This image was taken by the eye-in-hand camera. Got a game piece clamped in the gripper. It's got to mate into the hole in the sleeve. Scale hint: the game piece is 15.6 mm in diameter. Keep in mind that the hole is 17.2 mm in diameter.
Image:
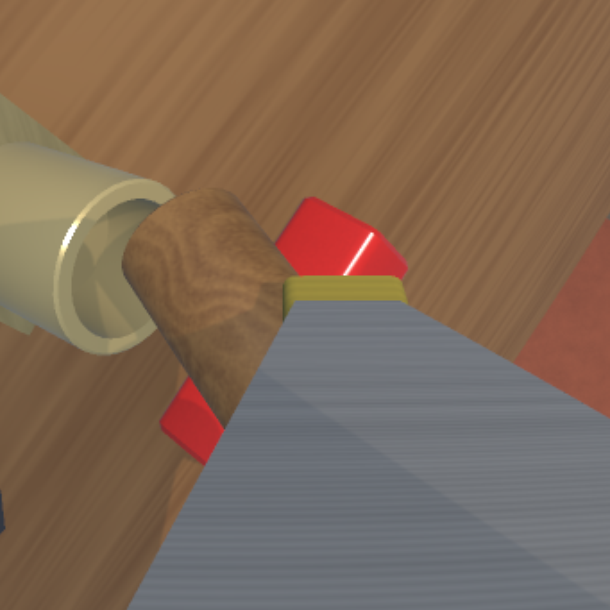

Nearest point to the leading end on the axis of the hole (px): (165, 285)
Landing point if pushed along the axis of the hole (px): (144, 224)
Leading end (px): (181, 238)
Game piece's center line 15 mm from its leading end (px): (250, 334)
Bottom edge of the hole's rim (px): (101, 337)
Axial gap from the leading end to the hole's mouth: 6 mm

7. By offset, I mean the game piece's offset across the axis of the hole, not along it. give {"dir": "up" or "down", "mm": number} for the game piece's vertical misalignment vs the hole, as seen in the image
{"dir": "up", "mm": 6}

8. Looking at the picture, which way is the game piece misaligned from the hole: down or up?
Up
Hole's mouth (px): (128, 269)
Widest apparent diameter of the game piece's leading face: 129 px
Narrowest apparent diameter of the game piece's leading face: 73 px

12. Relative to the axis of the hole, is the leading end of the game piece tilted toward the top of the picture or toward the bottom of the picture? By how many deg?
Up, 27°

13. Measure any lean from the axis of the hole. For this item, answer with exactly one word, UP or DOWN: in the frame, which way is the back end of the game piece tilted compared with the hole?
DOWN
